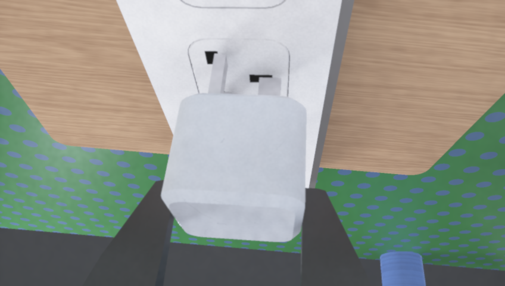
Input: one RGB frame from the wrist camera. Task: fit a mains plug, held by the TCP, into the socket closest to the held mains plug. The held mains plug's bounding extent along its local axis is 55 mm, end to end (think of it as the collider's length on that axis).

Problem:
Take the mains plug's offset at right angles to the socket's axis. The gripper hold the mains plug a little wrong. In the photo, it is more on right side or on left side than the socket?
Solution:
Right side
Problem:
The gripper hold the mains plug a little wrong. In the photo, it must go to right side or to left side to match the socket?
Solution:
Left side
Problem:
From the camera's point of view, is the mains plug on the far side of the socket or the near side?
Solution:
The near side
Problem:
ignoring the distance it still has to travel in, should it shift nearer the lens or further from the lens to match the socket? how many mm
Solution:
further from the lens, 2 mm
